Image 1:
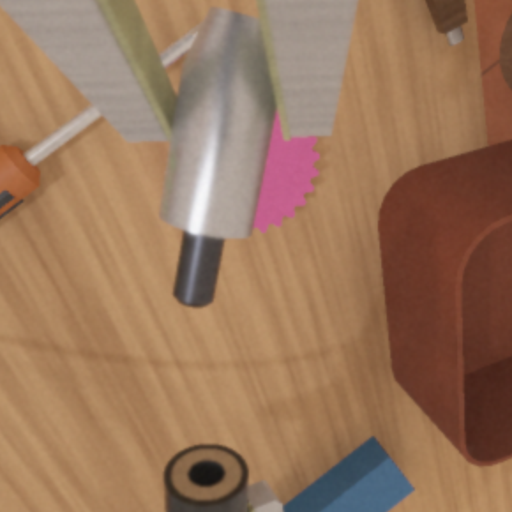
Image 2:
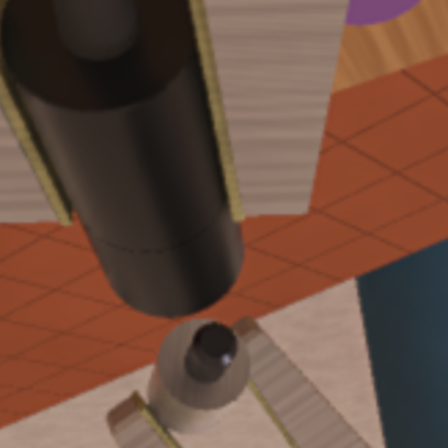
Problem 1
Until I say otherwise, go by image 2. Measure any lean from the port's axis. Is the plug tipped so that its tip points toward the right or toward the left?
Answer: Its tip points toward the right.
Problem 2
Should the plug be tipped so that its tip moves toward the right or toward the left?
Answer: Its tip should move toward the left.
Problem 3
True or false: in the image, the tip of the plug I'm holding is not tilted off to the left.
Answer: True
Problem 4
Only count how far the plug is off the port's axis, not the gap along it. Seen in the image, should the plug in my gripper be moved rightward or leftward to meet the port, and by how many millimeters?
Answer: Leftward, 1.5 mm
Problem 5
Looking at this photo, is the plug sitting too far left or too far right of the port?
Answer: It's sitting too far right.
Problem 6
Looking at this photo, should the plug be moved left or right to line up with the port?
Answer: It should be moved left.
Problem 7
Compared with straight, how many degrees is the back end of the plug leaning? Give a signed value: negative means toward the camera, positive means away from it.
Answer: +13°
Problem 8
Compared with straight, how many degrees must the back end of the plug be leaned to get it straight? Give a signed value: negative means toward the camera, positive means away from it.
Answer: -13°
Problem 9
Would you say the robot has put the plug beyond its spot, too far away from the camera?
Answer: Yes
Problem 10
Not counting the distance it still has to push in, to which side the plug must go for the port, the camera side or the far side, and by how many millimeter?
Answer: To the camera side, 3.9 mm.
